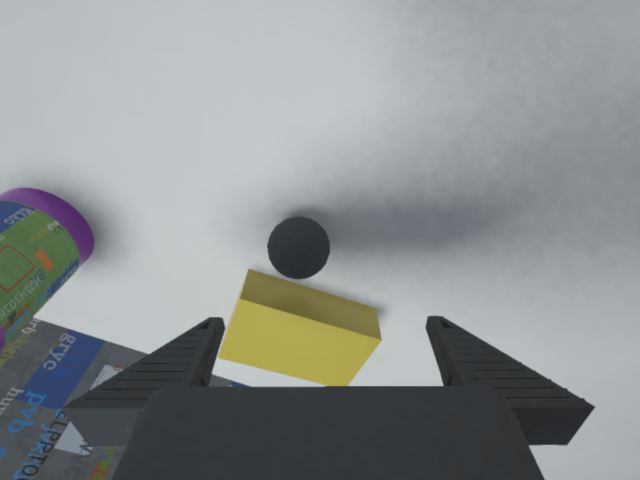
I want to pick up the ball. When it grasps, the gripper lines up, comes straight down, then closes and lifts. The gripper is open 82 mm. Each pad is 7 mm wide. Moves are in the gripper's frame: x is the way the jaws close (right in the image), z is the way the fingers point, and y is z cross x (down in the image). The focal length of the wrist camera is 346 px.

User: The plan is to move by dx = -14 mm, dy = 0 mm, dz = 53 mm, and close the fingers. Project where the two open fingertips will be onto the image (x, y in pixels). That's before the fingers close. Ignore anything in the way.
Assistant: (222, 248) and (375, 247)

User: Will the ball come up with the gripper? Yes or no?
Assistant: Yes

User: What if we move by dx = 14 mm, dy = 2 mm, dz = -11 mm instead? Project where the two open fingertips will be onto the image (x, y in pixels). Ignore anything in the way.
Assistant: (256, 347) and (470, 346)
